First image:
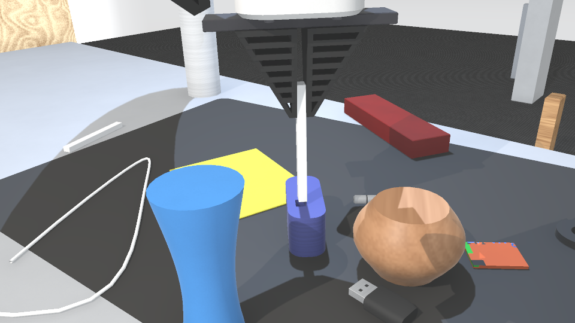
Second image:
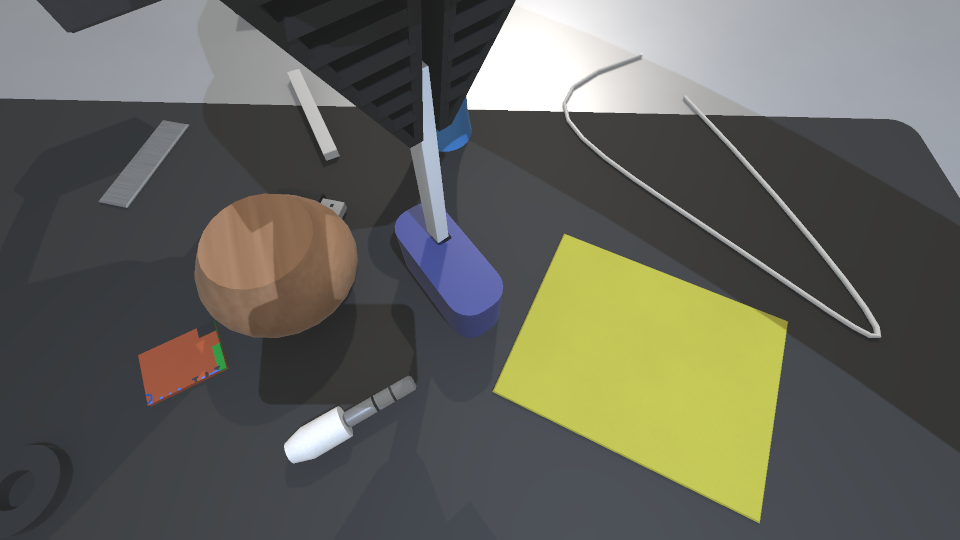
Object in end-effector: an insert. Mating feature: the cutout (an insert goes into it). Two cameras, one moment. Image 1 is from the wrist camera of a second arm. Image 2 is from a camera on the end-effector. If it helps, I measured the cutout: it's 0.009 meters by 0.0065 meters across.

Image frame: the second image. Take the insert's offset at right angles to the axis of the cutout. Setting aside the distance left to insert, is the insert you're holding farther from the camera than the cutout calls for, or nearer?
Nearer
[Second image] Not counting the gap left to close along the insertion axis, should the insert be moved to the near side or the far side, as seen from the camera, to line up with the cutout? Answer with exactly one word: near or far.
far
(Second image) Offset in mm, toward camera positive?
1.0 mm
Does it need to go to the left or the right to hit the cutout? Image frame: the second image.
right
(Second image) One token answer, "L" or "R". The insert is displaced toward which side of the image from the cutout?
L
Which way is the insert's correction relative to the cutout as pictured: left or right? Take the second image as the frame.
Right
